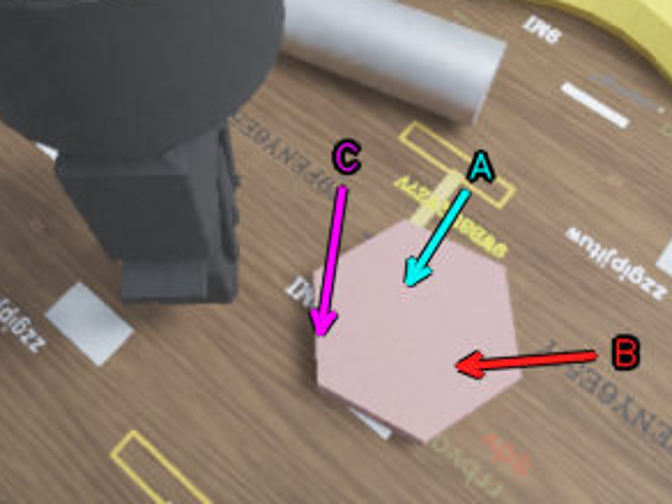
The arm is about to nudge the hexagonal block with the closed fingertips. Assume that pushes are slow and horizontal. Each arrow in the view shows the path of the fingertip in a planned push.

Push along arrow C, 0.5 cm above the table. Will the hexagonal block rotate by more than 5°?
Yes
